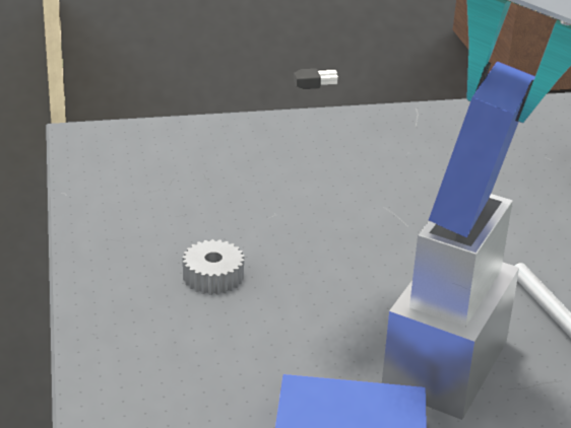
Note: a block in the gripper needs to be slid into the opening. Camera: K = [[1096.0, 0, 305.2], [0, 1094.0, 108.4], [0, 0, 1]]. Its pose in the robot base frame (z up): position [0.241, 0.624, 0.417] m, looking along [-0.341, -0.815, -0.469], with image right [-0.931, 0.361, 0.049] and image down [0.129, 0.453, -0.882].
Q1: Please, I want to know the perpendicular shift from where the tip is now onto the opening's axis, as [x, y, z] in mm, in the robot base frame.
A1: [-2.9, 2.9, 0.0]

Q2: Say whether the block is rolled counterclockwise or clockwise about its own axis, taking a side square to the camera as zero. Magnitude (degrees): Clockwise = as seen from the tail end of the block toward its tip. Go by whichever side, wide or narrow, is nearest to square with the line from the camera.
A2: 5.5° clockwise

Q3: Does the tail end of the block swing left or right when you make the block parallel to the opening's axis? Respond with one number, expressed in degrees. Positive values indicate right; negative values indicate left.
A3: -10.5

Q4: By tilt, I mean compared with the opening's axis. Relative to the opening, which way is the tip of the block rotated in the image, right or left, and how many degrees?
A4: Left, 10.5 degrees

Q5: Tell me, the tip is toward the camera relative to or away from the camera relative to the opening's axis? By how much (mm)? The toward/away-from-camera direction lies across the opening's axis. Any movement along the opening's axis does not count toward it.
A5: 0.9 mm away

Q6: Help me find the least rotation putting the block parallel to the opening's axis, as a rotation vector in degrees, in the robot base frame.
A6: [6, 8, 0]

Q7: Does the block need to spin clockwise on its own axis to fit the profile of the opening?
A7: Yes

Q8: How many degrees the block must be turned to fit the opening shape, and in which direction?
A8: 4.2° clockwise

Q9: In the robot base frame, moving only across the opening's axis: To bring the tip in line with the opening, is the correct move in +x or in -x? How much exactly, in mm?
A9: 2.9 mm -x
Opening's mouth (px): [466, 216]
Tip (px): [460, 207]
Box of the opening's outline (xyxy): [428, 189, 502, 246]
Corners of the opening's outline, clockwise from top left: [462, 189], [502, 201], [471, 246], [428, 233]
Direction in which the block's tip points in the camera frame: [-0.22, 0.84, 0.50]
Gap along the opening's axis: 4.6 mm
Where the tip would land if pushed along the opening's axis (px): [459, 214]
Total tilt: 10.5°
